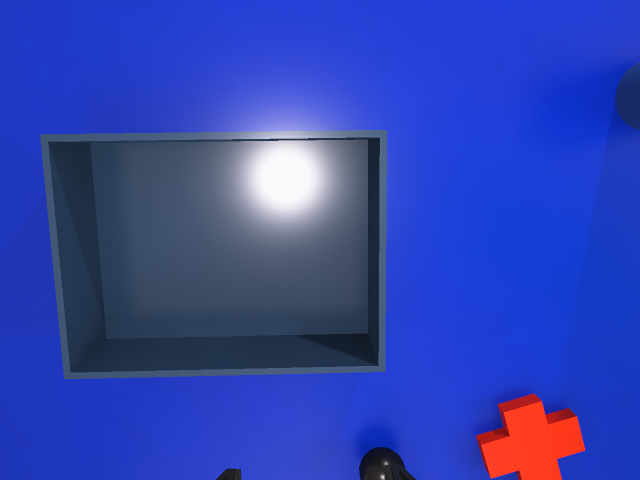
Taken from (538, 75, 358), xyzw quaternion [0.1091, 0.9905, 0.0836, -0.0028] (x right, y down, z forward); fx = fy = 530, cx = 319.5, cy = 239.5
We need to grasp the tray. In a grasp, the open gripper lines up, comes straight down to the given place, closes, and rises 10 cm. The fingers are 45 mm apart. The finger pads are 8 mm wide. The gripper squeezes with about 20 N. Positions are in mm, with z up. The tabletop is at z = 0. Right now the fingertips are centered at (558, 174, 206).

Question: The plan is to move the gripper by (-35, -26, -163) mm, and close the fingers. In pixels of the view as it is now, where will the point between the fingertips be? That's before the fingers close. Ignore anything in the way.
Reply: (356, 264)

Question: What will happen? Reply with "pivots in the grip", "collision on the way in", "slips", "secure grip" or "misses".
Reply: secure grip

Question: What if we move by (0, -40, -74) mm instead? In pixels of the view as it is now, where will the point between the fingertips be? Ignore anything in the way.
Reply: (291, 294)
